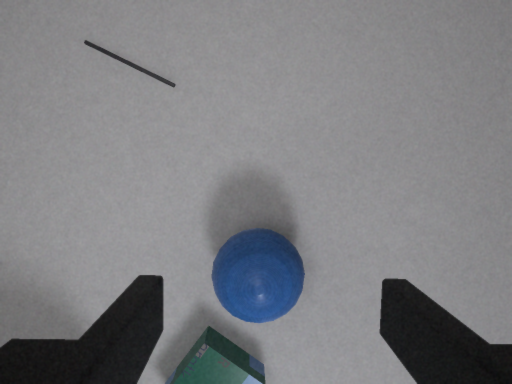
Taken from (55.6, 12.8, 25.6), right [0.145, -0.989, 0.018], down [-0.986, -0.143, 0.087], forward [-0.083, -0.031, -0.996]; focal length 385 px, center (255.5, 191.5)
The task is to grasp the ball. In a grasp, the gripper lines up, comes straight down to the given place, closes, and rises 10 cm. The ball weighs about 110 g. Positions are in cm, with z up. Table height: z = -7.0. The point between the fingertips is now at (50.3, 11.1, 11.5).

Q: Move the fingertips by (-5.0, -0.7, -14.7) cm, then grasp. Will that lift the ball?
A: Yes

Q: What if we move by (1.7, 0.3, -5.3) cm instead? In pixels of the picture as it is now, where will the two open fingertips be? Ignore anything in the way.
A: (185, 232) and (345, 234)

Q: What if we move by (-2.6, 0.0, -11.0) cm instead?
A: (195, 279) and (317, 280)

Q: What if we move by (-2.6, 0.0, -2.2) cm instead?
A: (167, 342) and (352, 344)

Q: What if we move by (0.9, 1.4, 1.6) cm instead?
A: (113, 291) and (359, 294)
